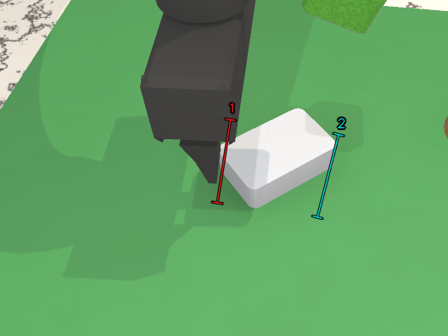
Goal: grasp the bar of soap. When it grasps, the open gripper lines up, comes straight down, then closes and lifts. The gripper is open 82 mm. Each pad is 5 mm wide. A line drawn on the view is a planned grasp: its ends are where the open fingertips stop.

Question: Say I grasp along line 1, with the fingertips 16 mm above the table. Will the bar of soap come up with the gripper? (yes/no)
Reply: no
